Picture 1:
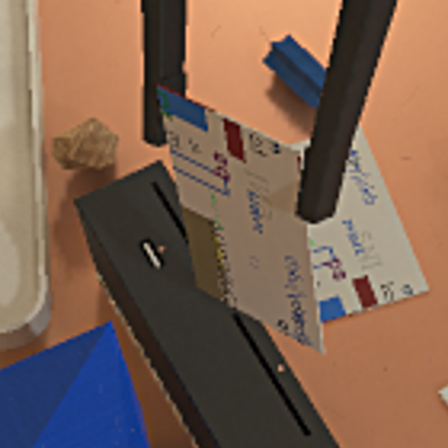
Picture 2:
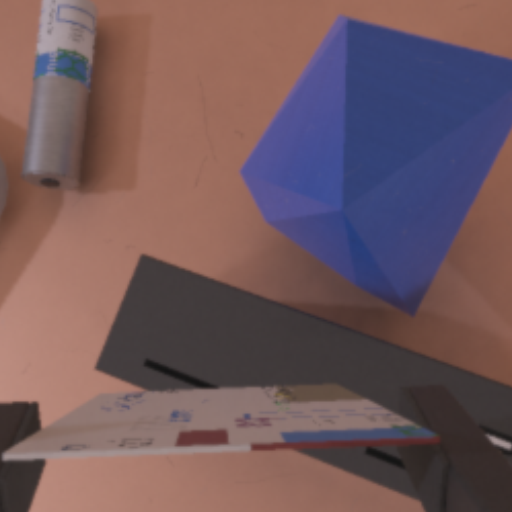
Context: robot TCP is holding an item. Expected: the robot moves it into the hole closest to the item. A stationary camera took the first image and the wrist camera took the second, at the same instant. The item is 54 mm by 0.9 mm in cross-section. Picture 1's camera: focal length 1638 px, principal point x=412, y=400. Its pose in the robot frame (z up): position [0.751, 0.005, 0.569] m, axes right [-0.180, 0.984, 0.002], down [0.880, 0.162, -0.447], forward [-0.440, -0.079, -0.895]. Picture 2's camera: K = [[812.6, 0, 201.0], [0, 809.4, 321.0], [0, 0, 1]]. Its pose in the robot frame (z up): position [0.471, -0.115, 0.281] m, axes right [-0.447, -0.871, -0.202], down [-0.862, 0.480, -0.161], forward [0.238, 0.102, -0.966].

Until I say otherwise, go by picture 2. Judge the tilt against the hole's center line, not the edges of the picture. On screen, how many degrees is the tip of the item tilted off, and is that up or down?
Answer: 9°, up
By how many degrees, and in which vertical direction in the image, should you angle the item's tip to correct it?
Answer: 9° down
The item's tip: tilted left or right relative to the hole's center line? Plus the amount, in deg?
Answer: left, 11°
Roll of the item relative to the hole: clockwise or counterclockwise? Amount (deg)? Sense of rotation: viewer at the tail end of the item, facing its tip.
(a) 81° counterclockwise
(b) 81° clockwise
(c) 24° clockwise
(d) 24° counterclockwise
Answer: d
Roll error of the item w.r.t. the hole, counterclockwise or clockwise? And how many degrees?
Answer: counterclockwise, 24°
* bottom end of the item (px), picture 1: x=259, y=320
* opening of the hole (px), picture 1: x=270, y=373
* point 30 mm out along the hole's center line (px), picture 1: x=263, y=331
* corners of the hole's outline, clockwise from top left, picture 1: x=231, y=315, x=236, y=312, x=311, y=433, x=305, y=436
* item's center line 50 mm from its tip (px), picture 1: x=241, y=208
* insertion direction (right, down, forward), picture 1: [0.00, 0.45, 0.89]
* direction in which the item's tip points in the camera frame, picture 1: [0.04, 0.65, 0.76]
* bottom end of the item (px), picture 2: x=218, y=390
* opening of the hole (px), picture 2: x=235, y=397
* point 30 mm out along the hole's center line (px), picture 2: x=214, y=388
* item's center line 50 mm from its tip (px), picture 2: x=219, y=415
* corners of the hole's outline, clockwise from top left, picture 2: x=146, y=358, x=332, y=431, x=329, y=439, x=143, y=365
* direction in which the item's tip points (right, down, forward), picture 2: [0.02, 0.00, 1.00]
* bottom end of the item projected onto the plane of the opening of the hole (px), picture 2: x=241, y=400
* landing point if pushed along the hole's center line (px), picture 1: x=268, y=369
